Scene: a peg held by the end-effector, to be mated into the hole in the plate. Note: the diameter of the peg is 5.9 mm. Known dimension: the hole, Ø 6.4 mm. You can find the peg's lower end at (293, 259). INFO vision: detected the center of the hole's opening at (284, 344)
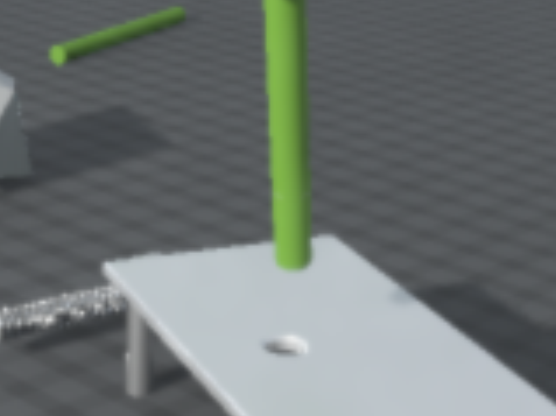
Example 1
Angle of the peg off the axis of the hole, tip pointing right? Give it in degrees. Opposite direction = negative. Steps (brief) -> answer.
Tip at (293, 259)
30 mm back along its center line: (288, 103)
If it were straight, that would be at (304, 76)
The difference has a component of 13.8 px left
At about 6.69 px/mm, that's 13.8 / 6.69 = 2.1 mm
Its back end leans asin(2.1 / 30) = 4° that way, so its tip points right
So: 4
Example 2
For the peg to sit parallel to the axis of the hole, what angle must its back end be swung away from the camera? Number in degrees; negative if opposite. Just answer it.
19
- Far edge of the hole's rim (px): (284, 336)
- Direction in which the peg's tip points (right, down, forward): [0.05, 0.80, 0.60]
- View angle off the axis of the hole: 65°
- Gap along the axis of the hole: 15.0 mm
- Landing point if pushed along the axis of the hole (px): (288, 345)
